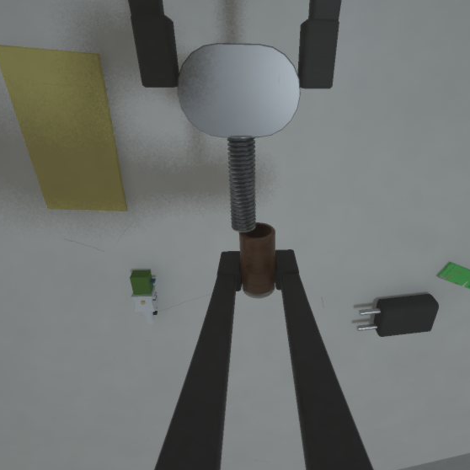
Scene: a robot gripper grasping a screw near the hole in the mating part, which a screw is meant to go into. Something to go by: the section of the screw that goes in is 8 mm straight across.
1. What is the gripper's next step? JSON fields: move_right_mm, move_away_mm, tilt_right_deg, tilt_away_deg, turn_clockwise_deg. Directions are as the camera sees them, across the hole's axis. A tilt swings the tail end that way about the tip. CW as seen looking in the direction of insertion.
{"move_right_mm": 4.3, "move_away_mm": -1.1, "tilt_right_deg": -1, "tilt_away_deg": 0, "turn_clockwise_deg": 0}

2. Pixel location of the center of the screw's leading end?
(243, 226)

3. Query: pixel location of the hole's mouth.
(257, 230)

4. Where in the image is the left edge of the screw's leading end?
(231, 227)

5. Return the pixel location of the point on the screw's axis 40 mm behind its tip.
(239, 89)

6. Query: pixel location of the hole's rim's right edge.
(271, 230)

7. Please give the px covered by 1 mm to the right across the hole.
3.1

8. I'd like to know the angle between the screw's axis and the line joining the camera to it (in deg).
61°

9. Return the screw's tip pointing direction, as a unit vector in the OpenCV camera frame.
[-0.01, 0.88, 0.47]

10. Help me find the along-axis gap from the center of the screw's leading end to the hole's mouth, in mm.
0.9 mm

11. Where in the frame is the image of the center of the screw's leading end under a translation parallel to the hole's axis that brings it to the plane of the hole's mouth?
(243, 229)

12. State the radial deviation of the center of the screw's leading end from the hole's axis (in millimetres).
4.4 mm
